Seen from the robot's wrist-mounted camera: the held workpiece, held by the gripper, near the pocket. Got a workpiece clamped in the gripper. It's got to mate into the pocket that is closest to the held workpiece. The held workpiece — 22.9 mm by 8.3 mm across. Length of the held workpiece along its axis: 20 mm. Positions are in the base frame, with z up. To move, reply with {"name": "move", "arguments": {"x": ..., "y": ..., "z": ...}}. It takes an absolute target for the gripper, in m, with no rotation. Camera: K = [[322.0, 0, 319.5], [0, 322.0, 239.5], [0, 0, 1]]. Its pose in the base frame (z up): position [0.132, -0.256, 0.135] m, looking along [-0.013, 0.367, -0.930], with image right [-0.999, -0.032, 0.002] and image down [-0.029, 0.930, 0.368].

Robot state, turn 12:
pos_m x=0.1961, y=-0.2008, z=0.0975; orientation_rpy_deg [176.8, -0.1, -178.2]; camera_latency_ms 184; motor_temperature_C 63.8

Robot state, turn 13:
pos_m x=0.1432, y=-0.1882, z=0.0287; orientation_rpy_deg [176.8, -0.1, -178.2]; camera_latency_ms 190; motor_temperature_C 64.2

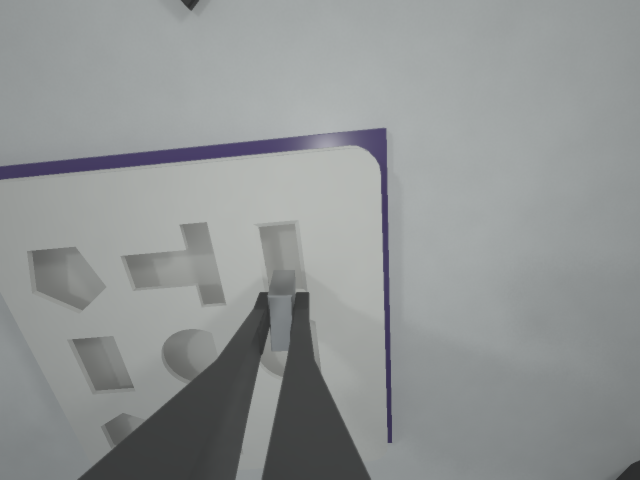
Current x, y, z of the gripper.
x=0.1432, y=-0.1882, z=0.0287

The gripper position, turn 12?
x=0.1961, y=-0.2008, z=0.0975
